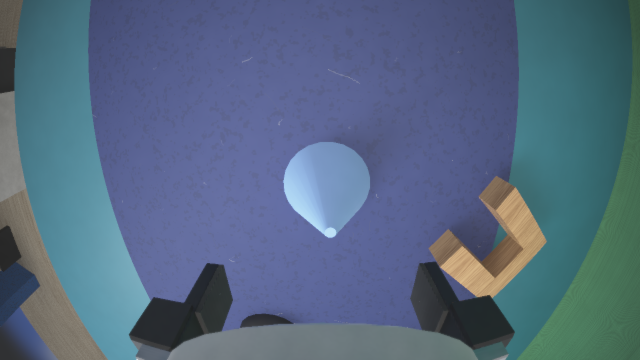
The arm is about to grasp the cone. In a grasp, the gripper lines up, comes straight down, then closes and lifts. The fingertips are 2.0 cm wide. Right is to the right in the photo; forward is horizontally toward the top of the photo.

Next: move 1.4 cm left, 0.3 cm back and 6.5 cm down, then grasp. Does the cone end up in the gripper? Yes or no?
Yes

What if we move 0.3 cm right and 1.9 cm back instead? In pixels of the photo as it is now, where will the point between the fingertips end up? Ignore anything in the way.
(329, 317)

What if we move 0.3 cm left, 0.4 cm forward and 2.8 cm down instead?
(316, 240)

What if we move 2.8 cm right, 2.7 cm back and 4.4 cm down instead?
(367, 269)

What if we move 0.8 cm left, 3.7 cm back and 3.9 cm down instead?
(307, 288)
